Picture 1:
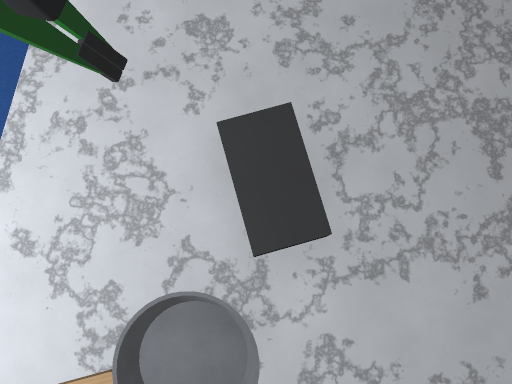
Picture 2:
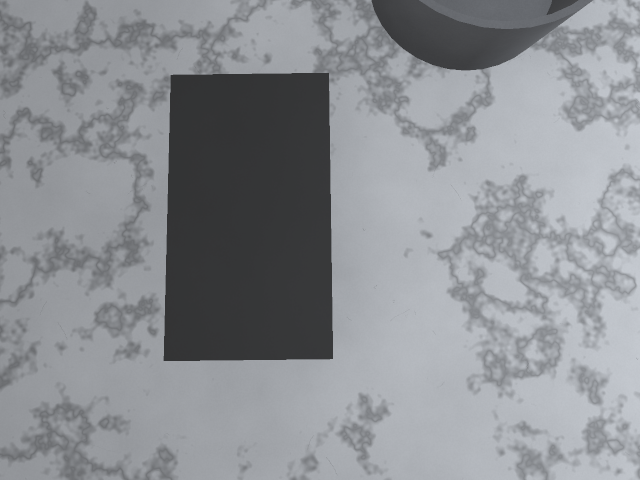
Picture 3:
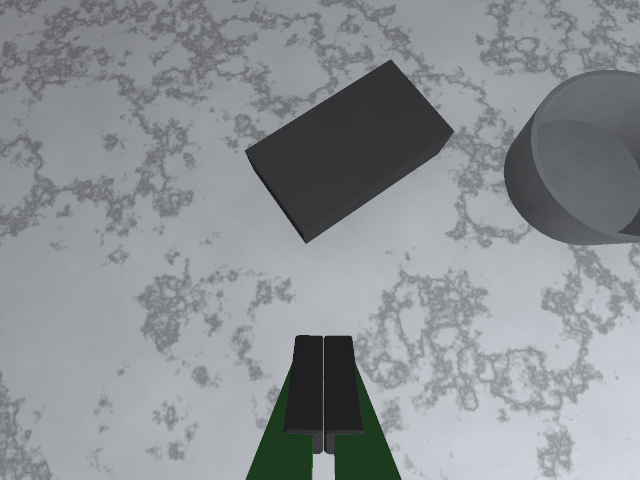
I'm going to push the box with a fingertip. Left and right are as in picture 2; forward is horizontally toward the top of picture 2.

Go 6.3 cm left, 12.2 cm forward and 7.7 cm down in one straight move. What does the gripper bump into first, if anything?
Nothing
